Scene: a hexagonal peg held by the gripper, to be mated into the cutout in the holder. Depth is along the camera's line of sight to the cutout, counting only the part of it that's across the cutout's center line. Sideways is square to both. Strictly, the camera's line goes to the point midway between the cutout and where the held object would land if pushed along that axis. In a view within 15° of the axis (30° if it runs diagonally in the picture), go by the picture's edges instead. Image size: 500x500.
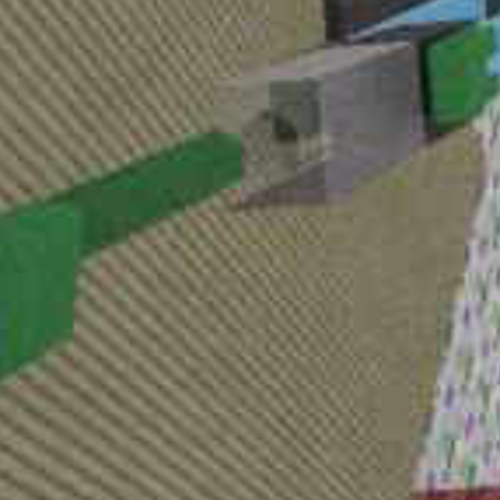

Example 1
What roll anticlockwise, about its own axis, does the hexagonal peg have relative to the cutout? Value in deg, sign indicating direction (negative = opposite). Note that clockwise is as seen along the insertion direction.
-4
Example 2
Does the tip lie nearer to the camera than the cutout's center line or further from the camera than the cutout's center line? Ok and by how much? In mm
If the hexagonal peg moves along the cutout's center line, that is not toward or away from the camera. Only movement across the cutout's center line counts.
further, 1.3 mm
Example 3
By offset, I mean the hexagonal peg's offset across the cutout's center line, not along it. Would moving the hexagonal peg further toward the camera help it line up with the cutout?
Yes
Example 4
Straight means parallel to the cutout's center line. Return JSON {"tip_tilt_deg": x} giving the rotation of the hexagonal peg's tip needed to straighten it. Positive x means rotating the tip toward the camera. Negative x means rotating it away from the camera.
{"tip_tilt_deg": 2}
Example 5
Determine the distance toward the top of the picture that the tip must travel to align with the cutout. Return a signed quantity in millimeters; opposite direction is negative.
-1.1
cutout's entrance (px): (268, 145)
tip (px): (217, 160)
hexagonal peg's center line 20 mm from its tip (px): (118, 205)
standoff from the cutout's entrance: 9.5 mm
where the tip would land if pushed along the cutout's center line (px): (258, 142)
